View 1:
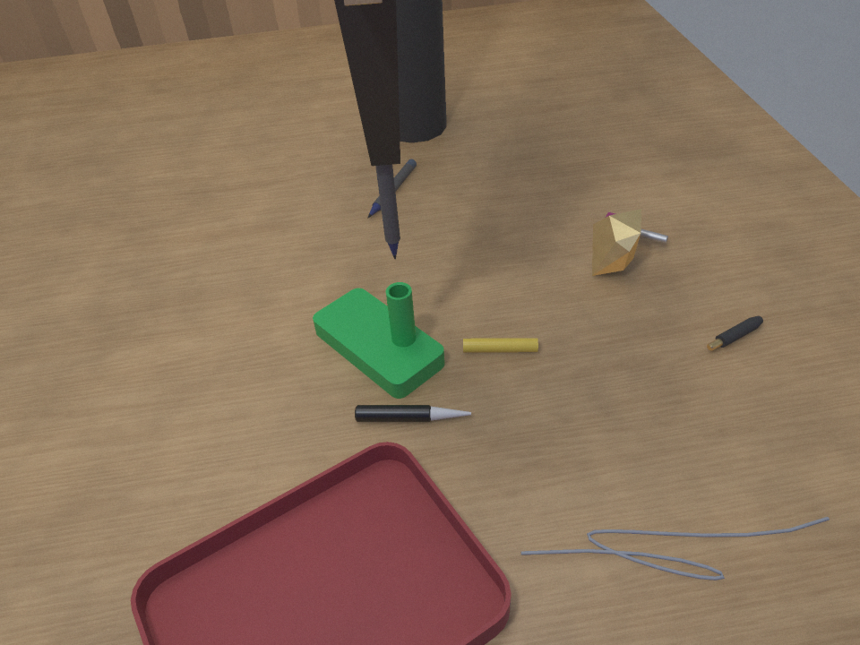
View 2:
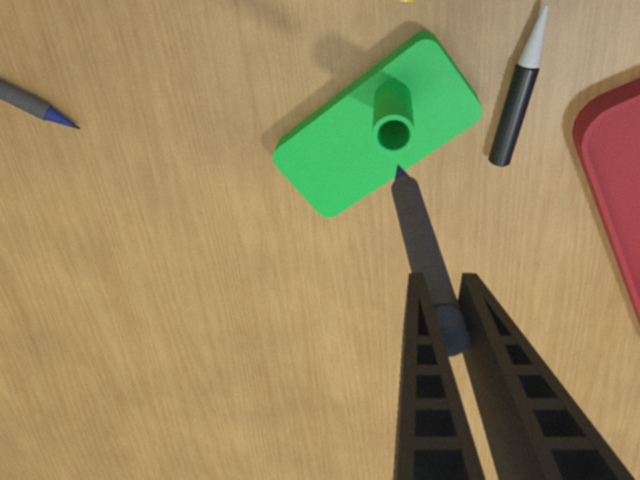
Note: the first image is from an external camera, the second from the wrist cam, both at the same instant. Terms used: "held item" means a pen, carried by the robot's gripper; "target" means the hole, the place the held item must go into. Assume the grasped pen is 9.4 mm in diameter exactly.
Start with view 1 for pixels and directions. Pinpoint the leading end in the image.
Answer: (395, 258)
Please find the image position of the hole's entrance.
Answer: (398, 290)
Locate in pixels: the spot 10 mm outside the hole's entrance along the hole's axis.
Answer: (397, 279)
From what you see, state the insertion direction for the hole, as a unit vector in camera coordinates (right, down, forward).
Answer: [0.05, 0.71, 0.70]
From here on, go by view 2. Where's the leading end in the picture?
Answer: (398, 165)
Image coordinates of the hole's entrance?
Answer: (393, 135)
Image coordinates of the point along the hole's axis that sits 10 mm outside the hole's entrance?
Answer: (393, 145)
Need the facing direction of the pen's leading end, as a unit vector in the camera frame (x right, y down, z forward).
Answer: [0.00, -0.53, 0.85]
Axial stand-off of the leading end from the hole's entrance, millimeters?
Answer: 28.3 mm
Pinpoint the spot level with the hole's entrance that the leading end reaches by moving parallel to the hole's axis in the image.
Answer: (397, 135)
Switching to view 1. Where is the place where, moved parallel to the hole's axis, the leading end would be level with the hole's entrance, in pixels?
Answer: (398, 292)
